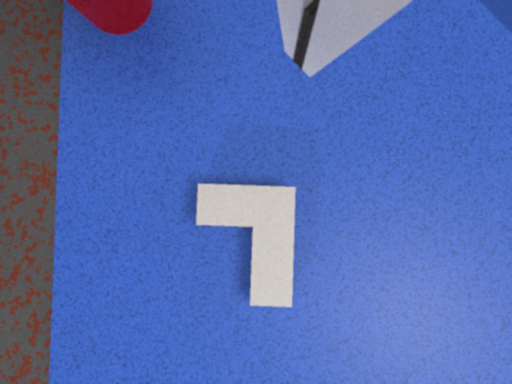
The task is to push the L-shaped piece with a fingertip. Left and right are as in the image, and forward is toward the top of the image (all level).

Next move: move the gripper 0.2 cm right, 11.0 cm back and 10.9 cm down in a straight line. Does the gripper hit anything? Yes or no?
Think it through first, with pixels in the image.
Path of the gripper's tip: (303, 59) to (288, 302)
Height above the table: 14.5 cm to 3.5 cm
Nothing is in the way.
Answer: No
